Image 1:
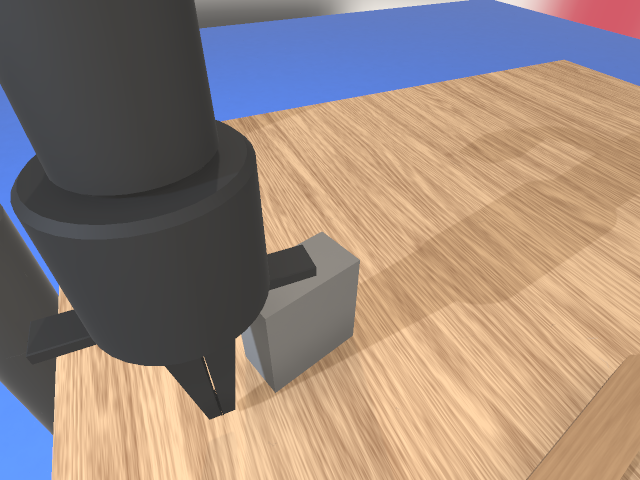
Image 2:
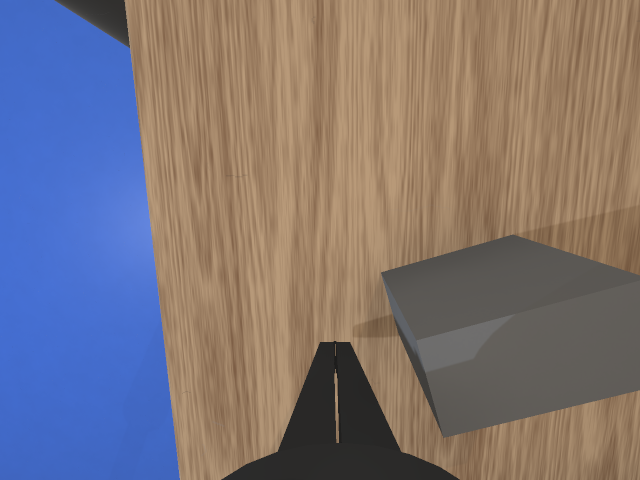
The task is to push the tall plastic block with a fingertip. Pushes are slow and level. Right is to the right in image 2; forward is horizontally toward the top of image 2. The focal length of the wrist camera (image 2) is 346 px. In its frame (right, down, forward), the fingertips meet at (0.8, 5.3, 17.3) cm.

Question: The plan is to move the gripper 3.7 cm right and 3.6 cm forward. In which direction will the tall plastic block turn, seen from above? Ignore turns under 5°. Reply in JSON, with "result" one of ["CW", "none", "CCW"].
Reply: {"result": "CW"}
